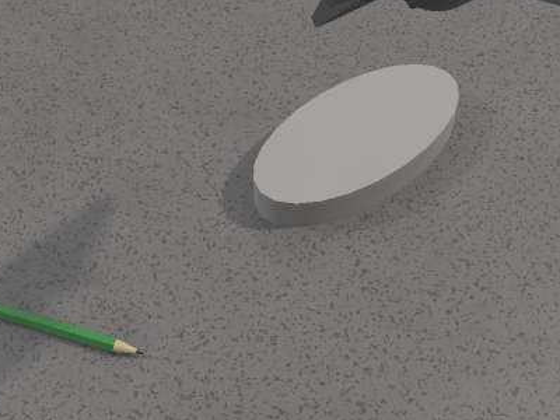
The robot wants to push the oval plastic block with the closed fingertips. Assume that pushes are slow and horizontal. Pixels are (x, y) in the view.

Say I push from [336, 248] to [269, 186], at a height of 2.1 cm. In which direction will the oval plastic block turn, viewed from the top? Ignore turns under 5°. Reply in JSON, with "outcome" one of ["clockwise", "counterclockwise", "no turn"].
{"outcome": "clockwise"}
